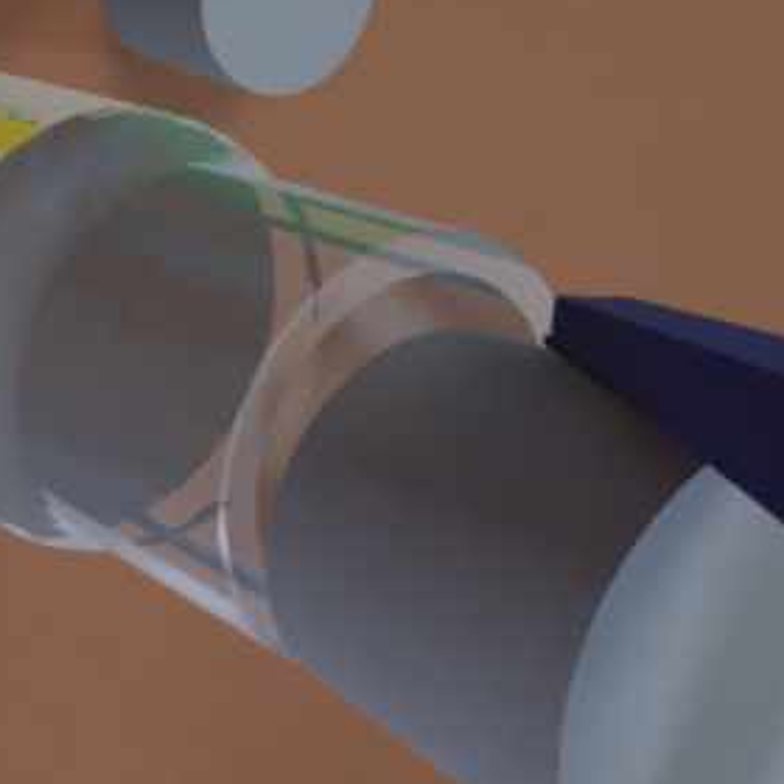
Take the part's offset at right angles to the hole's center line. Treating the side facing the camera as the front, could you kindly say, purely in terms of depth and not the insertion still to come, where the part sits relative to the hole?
In front of it
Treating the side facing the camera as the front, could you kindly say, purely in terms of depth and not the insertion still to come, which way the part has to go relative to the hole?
Toward the back
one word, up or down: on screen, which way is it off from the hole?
down
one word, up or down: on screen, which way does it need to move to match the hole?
up
